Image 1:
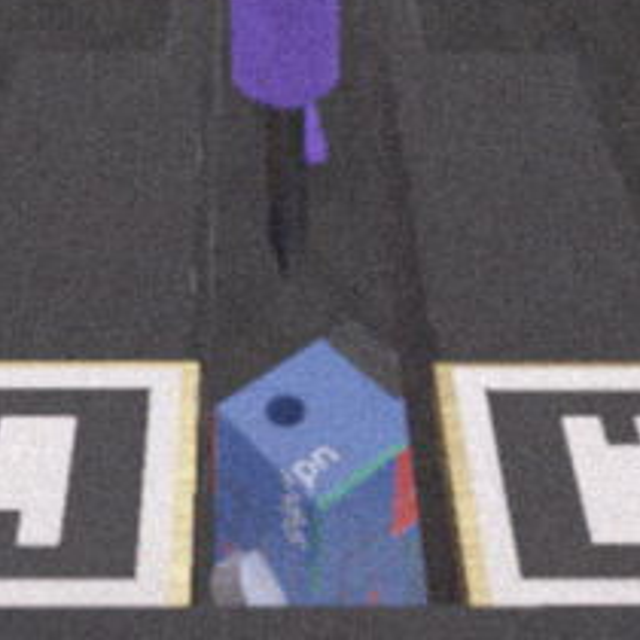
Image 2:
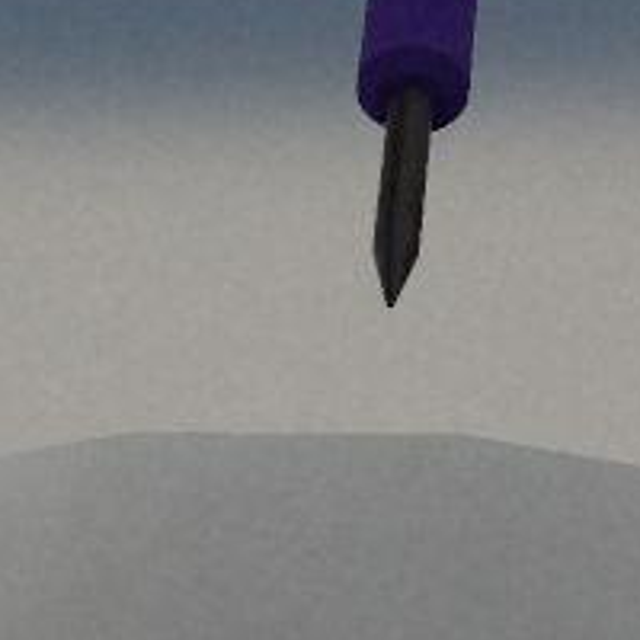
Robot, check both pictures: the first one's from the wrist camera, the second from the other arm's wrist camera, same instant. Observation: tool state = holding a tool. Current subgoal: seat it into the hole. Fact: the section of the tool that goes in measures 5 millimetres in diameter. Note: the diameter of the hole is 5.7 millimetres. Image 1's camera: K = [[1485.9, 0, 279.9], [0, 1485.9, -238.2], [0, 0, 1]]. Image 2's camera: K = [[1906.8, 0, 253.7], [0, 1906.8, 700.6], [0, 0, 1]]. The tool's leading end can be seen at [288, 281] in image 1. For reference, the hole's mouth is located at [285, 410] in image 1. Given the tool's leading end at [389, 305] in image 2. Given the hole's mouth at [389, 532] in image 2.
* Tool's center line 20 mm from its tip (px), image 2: [404, 165]
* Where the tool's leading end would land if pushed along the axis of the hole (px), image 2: [362, 511]
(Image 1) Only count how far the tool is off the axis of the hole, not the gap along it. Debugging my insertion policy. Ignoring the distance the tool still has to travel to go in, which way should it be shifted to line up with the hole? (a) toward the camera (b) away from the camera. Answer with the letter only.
b
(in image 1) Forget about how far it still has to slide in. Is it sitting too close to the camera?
Yes
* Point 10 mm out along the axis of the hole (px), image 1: [286, 353]
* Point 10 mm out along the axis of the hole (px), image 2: [399, 450]
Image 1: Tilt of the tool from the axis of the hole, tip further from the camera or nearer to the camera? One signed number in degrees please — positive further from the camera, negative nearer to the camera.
0
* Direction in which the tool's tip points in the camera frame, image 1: [0.01, 0.92, 0.39]
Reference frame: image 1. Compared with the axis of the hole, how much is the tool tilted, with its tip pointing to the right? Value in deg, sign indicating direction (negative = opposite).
1
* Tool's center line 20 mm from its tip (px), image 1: [286, 152]
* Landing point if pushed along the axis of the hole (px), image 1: [285, 434]
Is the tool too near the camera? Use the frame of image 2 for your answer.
Yes
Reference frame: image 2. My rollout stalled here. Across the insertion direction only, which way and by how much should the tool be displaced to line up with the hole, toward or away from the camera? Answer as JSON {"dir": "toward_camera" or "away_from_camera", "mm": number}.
{"dir": "away_from_camera", "mm": 3.0}
